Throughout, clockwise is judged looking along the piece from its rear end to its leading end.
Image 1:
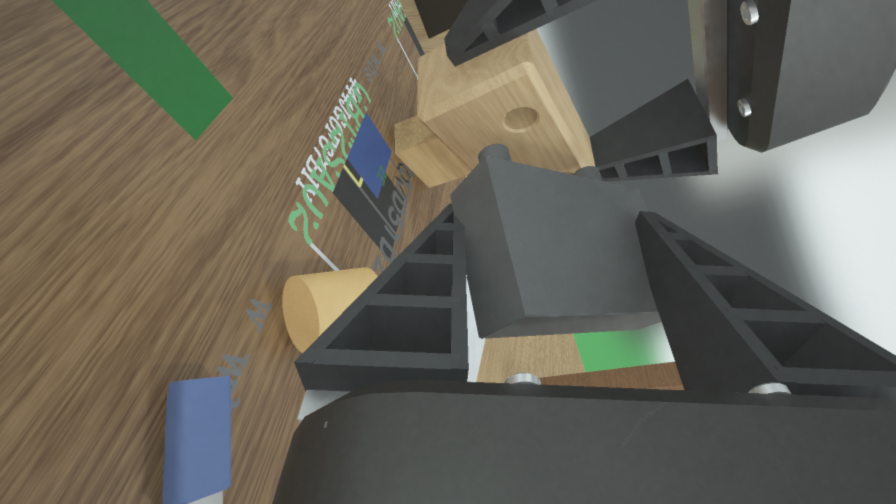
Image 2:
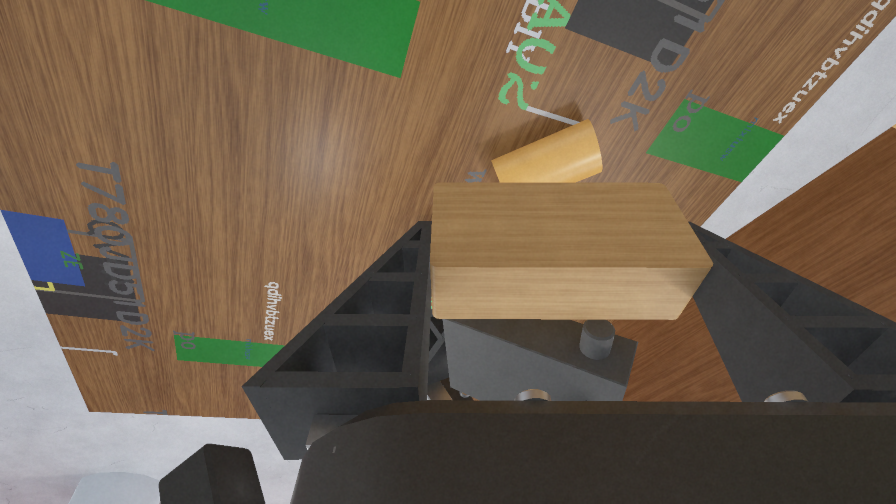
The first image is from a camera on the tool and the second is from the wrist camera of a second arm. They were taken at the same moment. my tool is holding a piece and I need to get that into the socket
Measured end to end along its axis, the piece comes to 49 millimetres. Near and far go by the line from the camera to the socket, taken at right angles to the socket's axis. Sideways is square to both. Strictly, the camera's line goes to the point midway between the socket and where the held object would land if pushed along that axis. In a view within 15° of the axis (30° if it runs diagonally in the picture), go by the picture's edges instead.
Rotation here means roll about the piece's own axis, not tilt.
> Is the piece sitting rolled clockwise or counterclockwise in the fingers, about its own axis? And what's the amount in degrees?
Clockwise, 28°
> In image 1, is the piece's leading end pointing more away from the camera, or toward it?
Away
